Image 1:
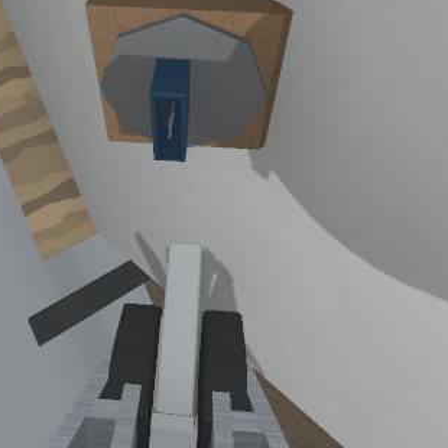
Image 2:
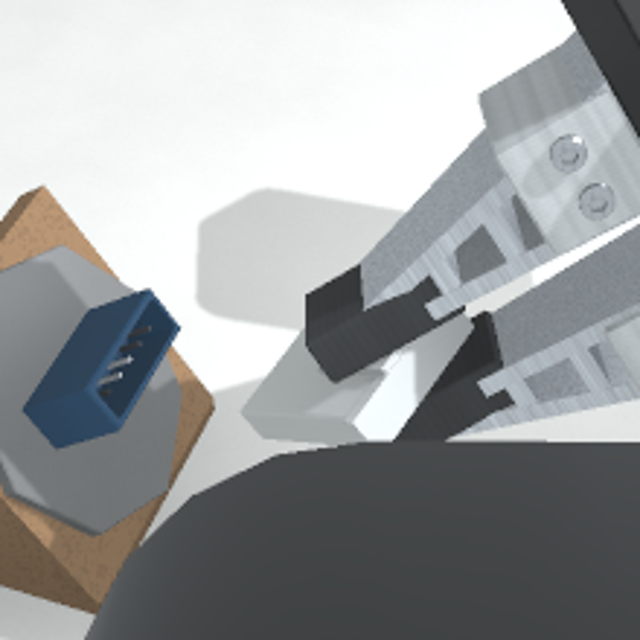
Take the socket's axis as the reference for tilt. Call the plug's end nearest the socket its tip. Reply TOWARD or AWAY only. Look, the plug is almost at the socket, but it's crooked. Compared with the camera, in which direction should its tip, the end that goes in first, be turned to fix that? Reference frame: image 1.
AWAY

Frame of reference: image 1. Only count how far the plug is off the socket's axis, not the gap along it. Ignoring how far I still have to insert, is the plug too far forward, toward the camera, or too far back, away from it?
It's too far back.

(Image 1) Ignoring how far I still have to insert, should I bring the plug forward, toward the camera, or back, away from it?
I should bring it forward.

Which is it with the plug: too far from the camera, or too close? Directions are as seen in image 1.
Too far from the camera, 5 mm.

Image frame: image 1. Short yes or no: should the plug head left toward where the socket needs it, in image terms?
Yes
